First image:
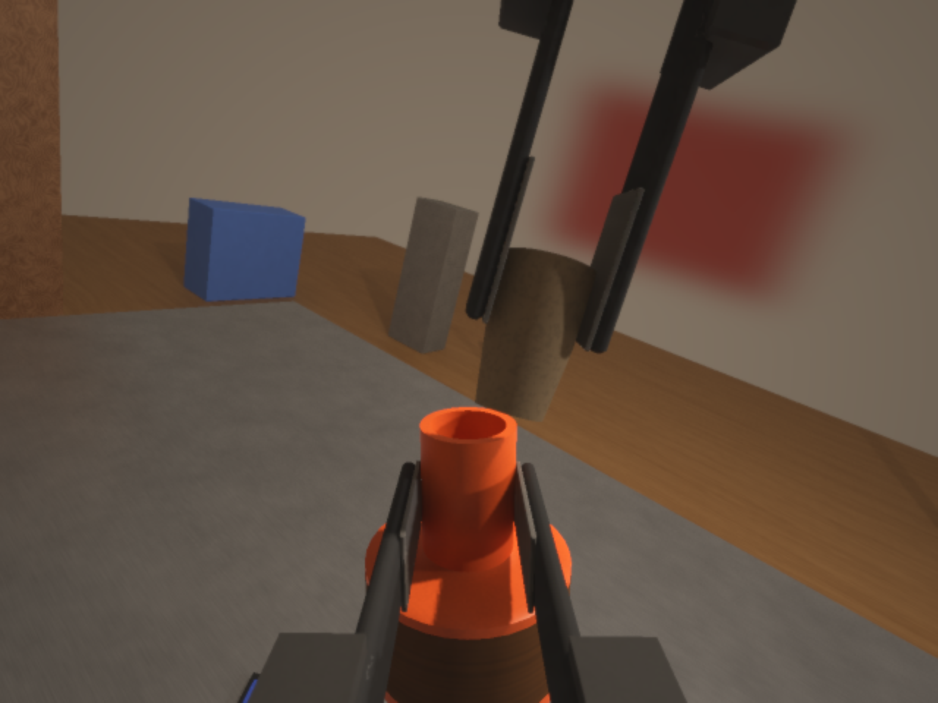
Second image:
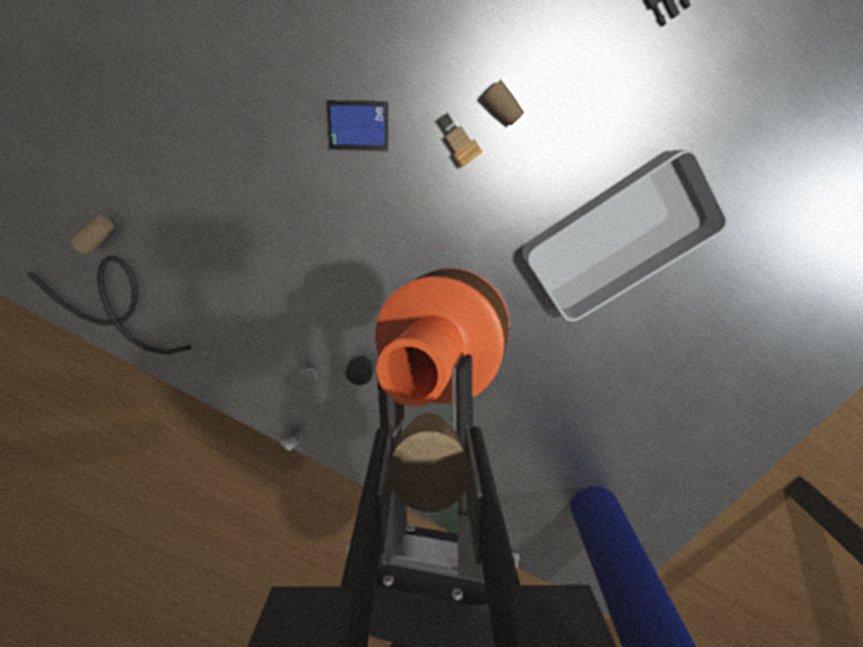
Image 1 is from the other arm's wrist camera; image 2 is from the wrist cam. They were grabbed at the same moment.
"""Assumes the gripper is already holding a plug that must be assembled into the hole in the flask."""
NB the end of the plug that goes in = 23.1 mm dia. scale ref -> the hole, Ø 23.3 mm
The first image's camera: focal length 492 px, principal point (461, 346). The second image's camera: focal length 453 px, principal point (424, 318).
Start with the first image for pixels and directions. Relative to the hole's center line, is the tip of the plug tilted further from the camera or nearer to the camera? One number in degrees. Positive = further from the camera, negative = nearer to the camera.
-14
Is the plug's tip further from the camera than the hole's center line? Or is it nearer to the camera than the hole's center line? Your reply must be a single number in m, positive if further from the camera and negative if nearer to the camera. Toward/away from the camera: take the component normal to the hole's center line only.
-0.020
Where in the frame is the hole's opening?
(468, 423)
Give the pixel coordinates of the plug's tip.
(508, 411)
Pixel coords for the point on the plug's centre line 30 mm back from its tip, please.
(539, 298)
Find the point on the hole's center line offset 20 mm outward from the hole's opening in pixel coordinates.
(468, 360)
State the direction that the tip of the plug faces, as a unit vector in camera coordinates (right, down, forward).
[-0.26, 0.96, 0.00]
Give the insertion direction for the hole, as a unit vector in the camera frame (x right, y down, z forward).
[0.00, 0.97, 0.23]
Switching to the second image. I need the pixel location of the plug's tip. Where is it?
(428, 436)
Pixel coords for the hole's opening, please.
(410, 373)
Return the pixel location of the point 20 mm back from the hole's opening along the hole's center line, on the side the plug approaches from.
(394, 392)
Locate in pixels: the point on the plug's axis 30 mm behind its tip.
(429, 461)
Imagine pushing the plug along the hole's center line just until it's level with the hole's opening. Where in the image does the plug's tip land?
(436, 422)
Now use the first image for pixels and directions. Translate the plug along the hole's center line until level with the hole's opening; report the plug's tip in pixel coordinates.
(507, 454)
